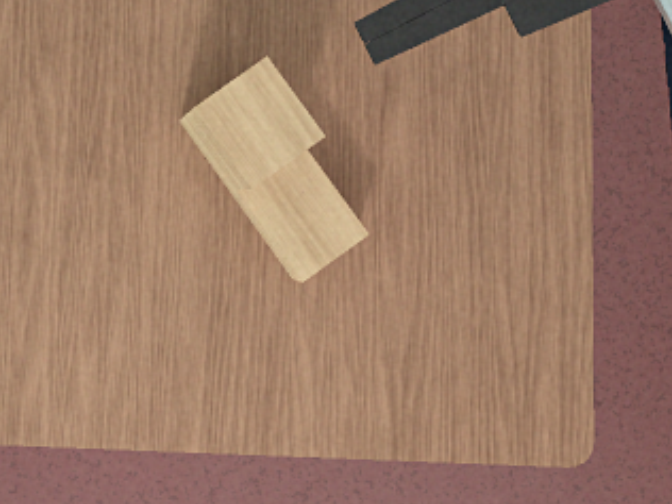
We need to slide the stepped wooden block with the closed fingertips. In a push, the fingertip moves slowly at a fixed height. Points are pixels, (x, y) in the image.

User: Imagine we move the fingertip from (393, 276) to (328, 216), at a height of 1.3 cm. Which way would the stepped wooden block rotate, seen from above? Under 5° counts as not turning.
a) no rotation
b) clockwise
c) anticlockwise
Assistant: a
